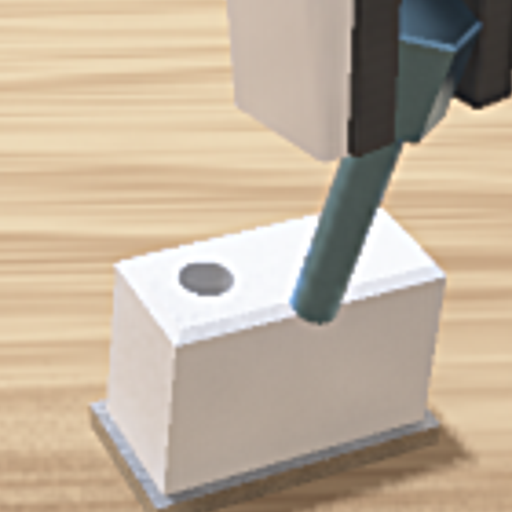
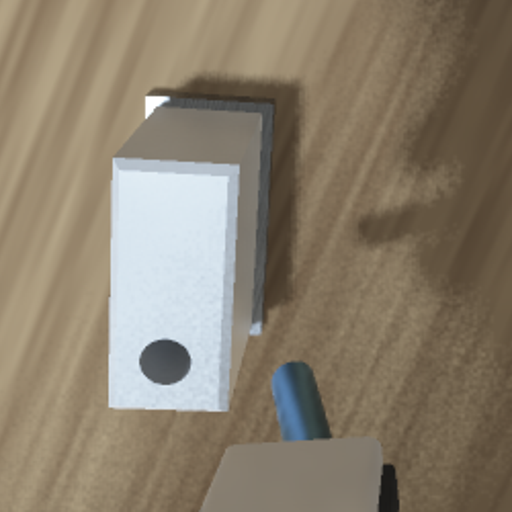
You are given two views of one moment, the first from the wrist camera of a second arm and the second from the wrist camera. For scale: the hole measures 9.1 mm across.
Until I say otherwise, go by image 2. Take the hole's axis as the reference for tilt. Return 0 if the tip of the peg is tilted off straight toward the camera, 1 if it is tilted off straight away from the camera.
1
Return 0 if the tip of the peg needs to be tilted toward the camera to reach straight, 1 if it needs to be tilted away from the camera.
0
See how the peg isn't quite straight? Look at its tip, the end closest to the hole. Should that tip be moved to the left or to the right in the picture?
Right
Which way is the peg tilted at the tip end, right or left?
Left
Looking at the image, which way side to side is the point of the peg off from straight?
Left
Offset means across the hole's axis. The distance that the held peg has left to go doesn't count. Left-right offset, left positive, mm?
-21.8 mm
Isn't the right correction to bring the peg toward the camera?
No
